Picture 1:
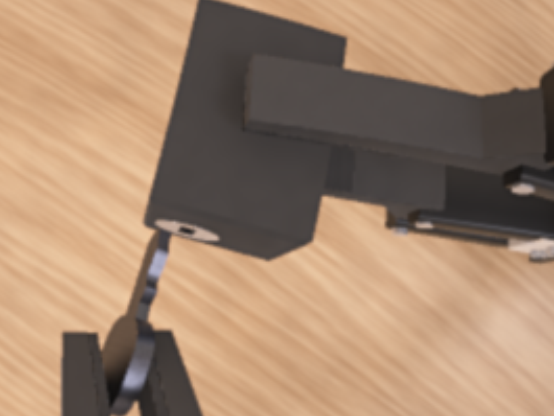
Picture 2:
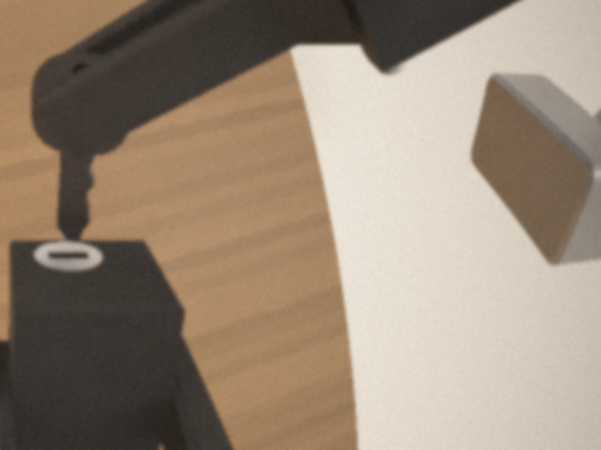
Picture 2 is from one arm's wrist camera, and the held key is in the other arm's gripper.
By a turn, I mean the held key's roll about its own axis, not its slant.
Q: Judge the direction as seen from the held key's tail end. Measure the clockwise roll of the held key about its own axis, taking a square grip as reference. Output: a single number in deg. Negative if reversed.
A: 9
